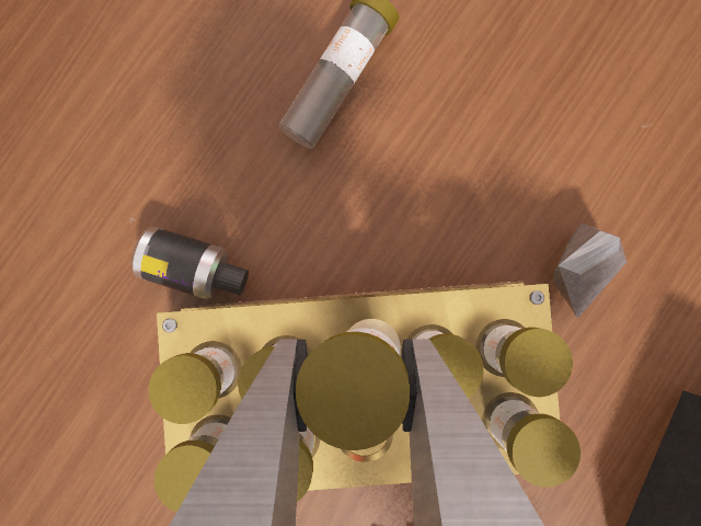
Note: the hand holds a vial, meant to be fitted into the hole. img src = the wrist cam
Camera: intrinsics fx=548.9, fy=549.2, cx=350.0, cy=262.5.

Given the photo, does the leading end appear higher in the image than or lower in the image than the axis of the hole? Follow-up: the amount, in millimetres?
higher, 41 mm

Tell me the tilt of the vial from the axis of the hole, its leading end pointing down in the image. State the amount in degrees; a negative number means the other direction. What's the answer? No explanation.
0

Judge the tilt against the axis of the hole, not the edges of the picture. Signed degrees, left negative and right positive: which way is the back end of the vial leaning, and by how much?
-5°

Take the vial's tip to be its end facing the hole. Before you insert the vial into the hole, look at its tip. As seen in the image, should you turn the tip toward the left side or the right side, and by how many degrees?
The left side, 5 degrees

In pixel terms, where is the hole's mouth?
(364, 432)

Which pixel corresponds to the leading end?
(371, 347)

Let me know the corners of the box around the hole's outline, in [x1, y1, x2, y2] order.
[340, 408, 388, 457]

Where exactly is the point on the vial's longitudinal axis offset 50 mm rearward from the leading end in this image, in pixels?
(361, 372)

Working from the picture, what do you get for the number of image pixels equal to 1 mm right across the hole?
2.4

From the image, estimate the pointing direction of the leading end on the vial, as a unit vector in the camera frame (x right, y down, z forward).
[0.09, 0.03, 1.00]

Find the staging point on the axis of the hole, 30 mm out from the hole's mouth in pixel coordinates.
(366, 455)

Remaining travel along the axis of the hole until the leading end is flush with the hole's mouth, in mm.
45 mm

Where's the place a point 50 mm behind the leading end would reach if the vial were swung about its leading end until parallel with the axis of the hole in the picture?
(379, 372)

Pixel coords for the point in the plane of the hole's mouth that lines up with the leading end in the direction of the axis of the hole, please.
(367, 334)
